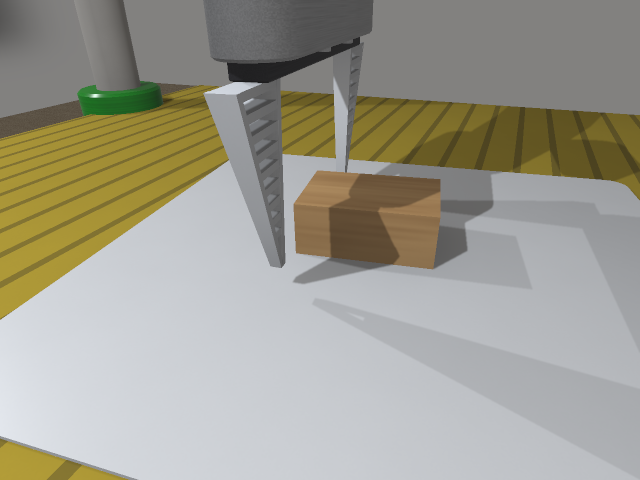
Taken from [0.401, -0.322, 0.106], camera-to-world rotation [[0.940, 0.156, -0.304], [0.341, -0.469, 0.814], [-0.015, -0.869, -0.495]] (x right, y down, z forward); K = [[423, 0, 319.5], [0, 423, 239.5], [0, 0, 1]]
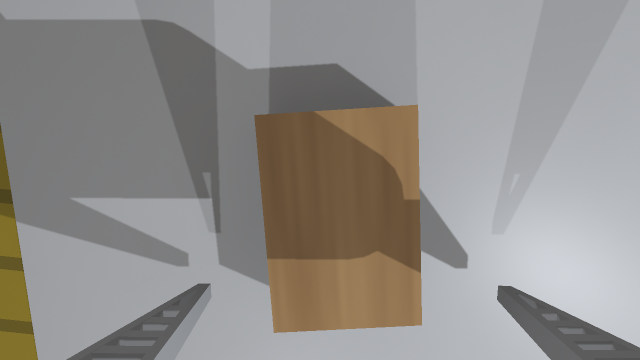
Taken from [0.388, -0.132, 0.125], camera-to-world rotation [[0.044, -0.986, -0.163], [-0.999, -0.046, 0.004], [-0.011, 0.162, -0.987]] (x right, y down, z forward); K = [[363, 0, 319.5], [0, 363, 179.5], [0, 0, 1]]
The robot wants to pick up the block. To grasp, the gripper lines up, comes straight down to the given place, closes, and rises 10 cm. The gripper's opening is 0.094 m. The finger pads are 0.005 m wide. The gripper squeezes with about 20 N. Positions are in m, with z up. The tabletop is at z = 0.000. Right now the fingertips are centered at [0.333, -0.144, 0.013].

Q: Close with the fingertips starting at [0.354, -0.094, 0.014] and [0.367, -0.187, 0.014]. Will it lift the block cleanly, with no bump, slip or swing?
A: Yes
